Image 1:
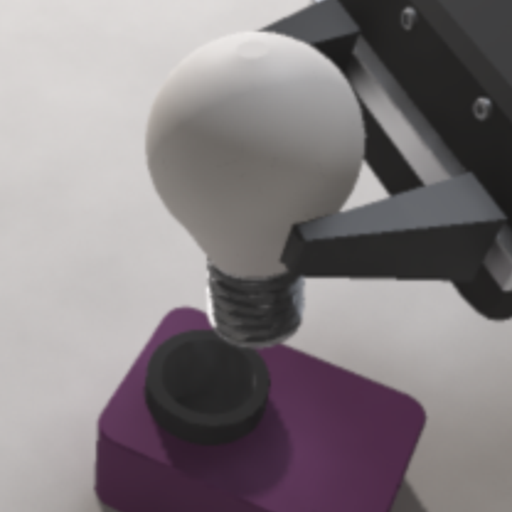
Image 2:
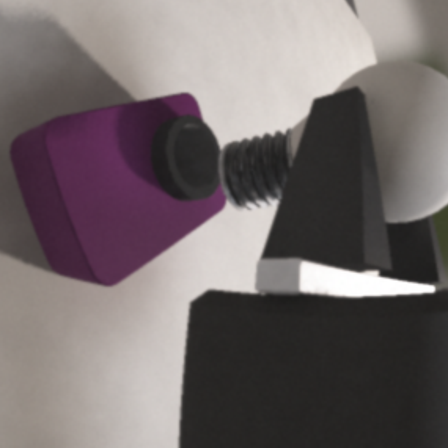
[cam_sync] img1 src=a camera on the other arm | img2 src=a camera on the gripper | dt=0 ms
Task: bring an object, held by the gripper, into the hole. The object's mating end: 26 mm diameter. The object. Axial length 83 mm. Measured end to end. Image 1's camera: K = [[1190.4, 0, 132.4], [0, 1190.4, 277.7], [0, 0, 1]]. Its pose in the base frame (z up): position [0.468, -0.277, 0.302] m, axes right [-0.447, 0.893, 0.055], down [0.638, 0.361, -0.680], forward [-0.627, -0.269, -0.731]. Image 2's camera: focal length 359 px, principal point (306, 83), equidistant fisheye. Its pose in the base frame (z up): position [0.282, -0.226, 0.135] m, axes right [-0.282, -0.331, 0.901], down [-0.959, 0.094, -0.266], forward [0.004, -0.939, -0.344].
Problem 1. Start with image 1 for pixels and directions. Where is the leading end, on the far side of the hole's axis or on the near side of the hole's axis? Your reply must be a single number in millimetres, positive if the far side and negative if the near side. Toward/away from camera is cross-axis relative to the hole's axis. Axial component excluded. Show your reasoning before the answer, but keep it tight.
Image 1: leading end at (256, 317), hole at (208, 375)
Image 2: leading end at (234, 176), hole at (197, 156)
Let g be the gap along the axis, d the offset away from image 1's camera, and s the offset to the right in image 1
s ≈ 9.9 mm
In image 1 it looks 17.7 mm out along the axis: 0.63 g + 0.78 d - 0.02 s = 17.7
In image 2 it looks 9.9 mm across the axis (down is positive): 0.92 d + 0.4 s = 9.9
Solving: g = 20.4 mm, d = 6.5 mm
=> +6.5
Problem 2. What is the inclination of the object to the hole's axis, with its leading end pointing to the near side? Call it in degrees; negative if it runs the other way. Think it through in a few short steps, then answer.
If it were straight, the object would be seen about 42° from end-on
It's seen about 46° from end-on
Its tail end leans 46 - 42 = 4° to the far side, so its leading end points to the near side
=> +4
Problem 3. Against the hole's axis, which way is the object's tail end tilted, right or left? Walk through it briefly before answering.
Leading end at (256, 317)
50 mm back along its center line: (254, 167)
If it were straight, that would be at (283, 179)
The difference has a component of 30.8 px left
At about 4.17 px/mm, that's 30.8 / 4.17 = 7.4 mm
Its tail end leans asin(7.4 / 50) = 9° that way, so its leading end points right
=> Left
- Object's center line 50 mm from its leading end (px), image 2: (375, 146)
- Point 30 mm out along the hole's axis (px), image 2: (259, 142)
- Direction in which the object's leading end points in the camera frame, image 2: [-0.95, 0.25, 0.19]
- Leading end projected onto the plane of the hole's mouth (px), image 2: (192, 183)
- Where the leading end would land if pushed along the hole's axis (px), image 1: (246, 364)
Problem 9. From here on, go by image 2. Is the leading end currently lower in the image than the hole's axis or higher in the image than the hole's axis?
Lower
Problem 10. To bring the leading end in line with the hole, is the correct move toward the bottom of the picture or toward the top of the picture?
Up
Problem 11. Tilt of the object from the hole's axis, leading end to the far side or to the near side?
Near side
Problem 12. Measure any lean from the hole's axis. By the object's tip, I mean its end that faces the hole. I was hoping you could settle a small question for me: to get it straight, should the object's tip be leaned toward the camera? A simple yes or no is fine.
No
